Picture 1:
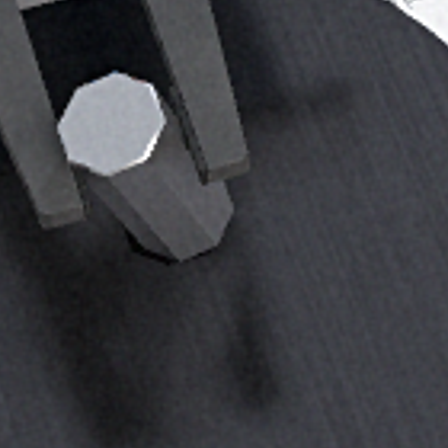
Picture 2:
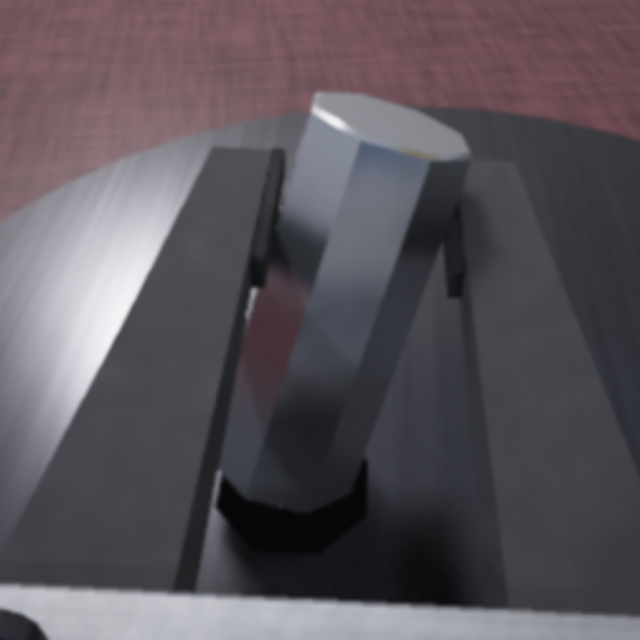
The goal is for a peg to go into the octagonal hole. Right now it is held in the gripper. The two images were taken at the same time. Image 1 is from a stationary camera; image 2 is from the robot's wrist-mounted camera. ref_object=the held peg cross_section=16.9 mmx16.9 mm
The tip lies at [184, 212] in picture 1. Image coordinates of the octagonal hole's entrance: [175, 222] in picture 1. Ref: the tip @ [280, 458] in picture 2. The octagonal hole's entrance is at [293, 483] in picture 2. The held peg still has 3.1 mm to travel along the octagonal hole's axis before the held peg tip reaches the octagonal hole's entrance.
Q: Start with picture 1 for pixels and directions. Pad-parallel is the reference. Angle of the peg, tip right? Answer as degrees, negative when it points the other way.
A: 15
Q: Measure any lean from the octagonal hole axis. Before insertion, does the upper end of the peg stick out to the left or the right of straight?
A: left
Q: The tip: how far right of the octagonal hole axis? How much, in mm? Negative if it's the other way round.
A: 1.7
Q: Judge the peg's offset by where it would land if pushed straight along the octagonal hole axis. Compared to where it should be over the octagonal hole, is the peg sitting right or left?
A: right
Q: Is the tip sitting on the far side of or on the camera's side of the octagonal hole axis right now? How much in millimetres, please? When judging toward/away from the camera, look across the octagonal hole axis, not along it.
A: camera's side, 0.8 mm
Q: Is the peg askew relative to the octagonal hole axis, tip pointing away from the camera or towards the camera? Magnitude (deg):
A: away, 18°
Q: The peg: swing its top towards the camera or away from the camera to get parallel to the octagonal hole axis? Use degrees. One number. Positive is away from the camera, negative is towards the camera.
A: 18
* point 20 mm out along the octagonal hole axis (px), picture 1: [162, 147]
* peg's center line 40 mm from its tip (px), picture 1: [116, 130]
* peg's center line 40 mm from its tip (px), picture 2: [383, 149]
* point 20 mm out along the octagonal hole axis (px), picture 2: [293, 366]
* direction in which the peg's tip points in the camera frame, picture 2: [-0.30, 0.91, 0.29]
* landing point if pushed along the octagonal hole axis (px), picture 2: [281, 475]
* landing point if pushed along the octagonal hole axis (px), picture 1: [186, 224]
